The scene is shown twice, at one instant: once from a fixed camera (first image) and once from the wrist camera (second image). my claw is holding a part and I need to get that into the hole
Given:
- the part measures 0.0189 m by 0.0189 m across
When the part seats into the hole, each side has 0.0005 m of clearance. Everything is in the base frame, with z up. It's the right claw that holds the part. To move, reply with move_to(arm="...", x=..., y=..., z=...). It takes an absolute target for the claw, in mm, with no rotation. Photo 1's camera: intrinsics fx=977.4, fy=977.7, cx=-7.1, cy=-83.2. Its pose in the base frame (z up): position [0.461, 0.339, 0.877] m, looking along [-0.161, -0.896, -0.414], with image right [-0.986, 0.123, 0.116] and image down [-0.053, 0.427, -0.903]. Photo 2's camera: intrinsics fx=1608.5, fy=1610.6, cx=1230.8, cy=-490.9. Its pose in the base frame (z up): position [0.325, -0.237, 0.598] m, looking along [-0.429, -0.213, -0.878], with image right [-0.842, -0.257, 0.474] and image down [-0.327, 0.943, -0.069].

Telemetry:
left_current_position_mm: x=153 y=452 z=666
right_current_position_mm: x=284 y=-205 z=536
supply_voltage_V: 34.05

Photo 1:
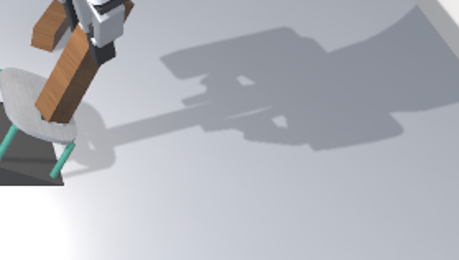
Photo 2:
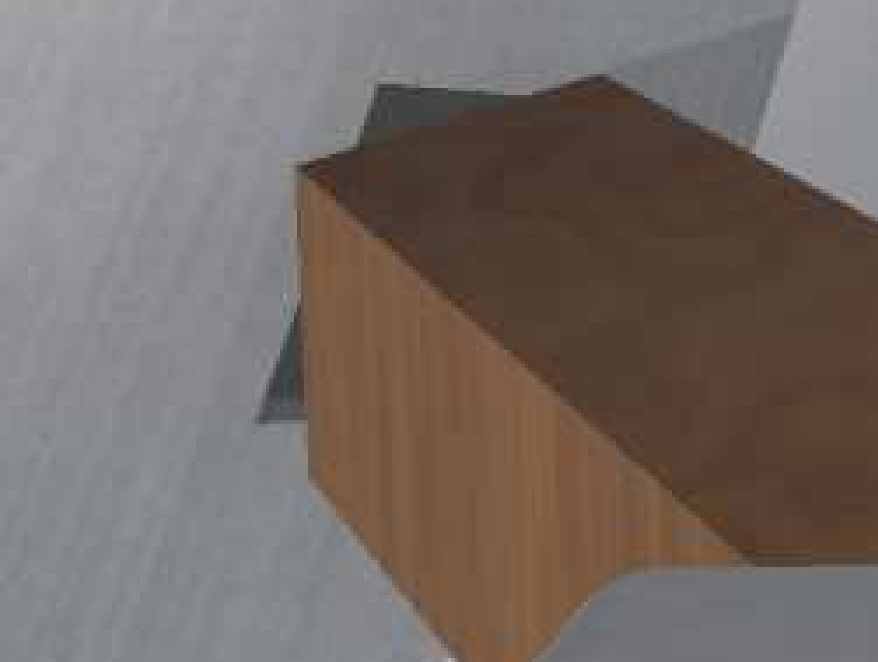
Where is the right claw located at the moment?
x=284 y=-205 z=536
